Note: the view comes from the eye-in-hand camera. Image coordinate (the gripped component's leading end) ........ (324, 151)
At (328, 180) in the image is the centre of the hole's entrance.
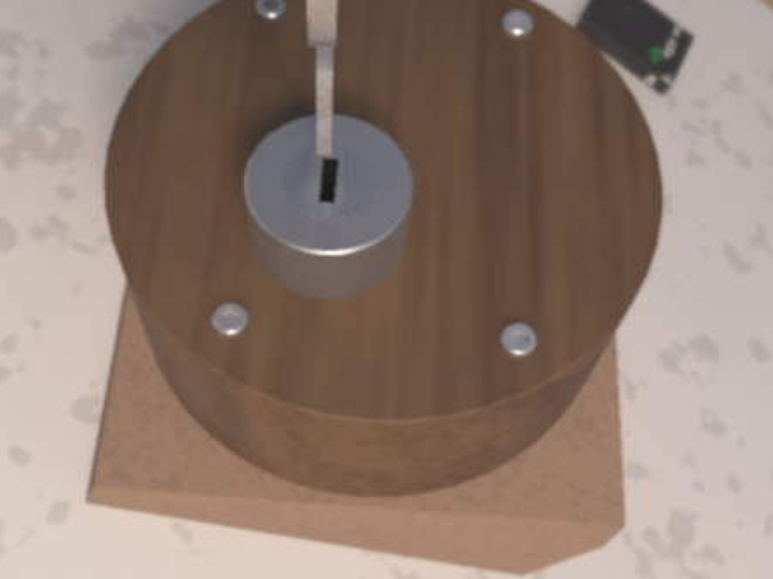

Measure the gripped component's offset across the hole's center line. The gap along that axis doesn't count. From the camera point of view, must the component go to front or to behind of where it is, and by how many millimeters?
To front, 5 mm
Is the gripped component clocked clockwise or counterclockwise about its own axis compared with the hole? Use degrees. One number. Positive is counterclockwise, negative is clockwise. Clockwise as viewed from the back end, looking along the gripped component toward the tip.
3
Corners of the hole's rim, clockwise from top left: (322, 158), (338, 159), (334, 203), (318, 202)
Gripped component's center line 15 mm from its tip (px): (324, 78)
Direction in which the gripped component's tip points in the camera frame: [-0.02, 0.43, 0.90]
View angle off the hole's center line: 36°
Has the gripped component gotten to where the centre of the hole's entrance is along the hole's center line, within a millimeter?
Yes
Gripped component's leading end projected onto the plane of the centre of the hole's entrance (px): (324, 151)
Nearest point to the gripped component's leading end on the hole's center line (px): (328, 179)
